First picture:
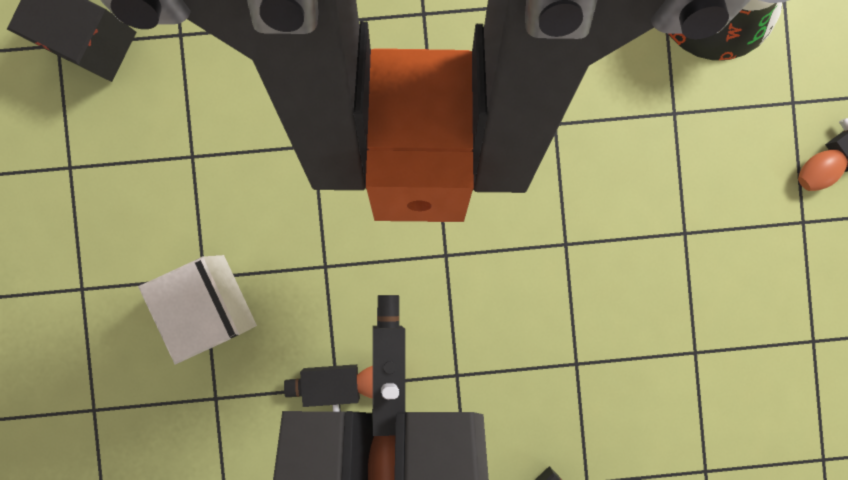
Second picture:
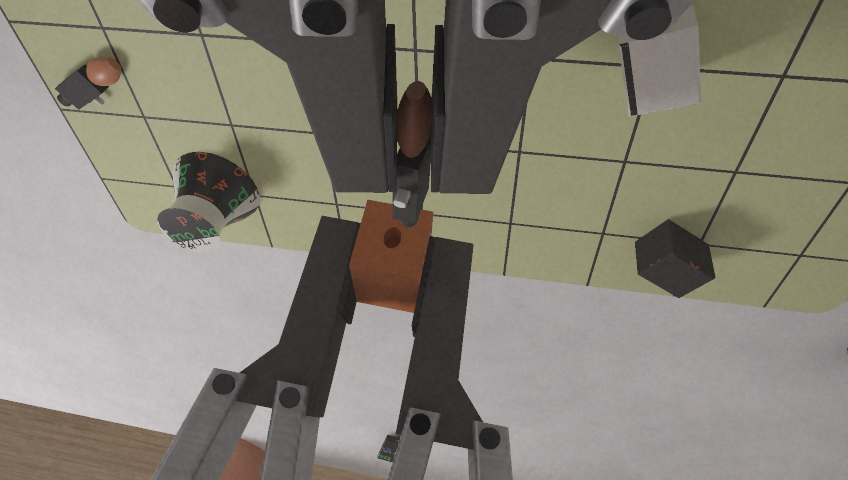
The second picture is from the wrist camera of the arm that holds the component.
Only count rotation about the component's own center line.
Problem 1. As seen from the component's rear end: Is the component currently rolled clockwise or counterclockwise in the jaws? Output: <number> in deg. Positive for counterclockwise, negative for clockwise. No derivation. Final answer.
-16
